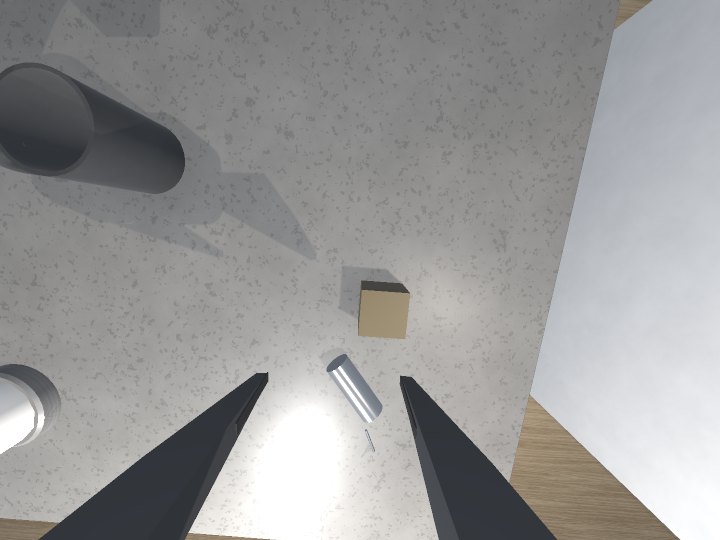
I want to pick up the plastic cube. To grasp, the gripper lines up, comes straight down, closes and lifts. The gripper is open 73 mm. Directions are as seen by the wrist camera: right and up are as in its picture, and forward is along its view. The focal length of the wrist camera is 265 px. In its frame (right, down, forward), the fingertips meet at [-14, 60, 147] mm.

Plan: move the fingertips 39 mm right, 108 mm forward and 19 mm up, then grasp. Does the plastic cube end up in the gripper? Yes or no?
Yes

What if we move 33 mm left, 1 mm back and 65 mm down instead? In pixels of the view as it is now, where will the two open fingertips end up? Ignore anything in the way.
[206, 496] and [340, 498]

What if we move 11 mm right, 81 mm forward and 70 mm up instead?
[313, 257] and [398, 259]

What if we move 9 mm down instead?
[268, 392] and [399, 395]

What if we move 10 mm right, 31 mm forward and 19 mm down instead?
[298, 386] and [407, 388]
